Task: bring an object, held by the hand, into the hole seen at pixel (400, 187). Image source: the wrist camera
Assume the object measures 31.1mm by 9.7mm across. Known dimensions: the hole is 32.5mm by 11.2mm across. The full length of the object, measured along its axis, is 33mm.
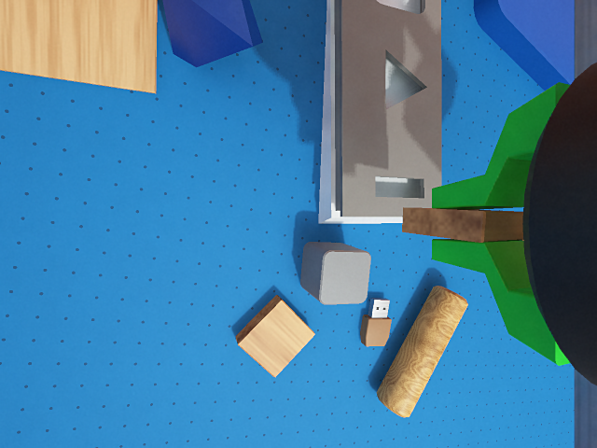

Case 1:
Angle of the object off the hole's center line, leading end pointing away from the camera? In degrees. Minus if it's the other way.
-6.6
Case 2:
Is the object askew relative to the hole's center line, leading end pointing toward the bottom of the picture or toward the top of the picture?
Up
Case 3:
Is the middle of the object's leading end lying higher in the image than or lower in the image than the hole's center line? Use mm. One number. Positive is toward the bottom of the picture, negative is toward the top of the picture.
16.5
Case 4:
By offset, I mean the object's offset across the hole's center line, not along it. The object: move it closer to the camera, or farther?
Farther
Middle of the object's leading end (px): [428, 219]
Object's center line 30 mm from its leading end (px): [503, 225]
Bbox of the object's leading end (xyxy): [401, 208, 453, 230]
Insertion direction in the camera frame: [-0.35, 0.00, 0.94]
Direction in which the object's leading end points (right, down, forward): [-0.46, -0.08, 0.88]
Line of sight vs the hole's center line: 38.7°
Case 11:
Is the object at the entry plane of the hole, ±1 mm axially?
No
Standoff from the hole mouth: 39.3 mm
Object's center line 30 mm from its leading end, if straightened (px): [495, 218]
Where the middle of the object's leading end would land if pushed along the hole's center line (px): [374, 220]
